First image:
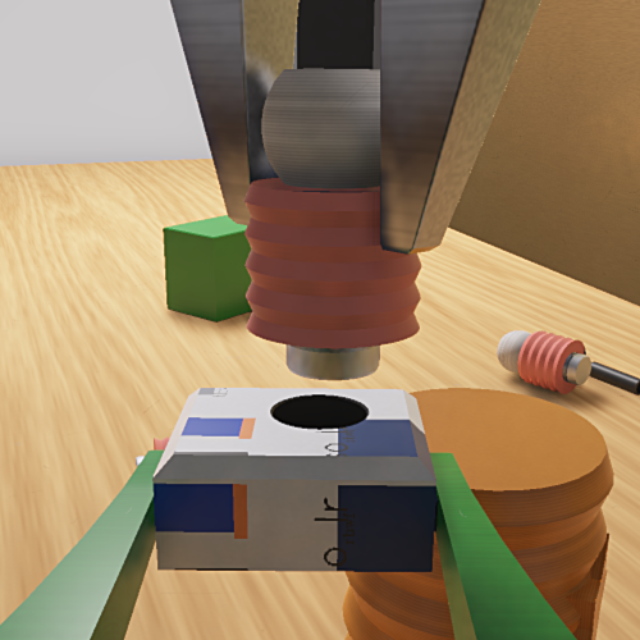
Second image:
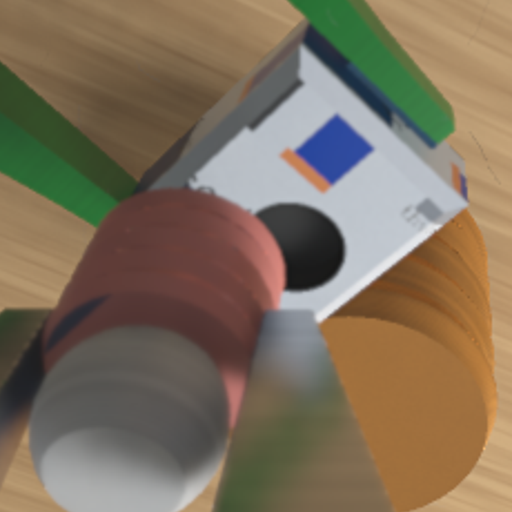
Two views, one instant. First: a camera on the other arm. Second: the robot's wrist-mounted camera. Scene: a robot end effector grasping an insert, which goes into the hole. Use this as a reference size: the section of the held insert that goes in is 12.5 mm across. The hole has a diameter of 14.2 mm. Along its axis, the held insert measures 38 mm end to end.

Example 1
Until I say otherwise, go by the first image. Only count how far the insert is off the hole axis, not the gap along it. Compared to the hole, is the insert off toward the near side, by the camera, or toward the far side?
Toward the near side, 12 mm.
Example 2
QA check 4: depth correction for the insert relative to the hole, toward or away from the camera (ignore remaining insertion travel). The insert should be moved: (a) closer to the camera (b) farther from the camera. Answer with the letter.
b
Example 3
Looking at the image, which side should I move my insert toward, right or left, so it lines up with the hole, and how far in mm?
Left, 2 mm
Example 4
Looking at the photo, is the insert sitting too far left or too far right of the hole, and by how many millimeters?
Too far right, 2 mm
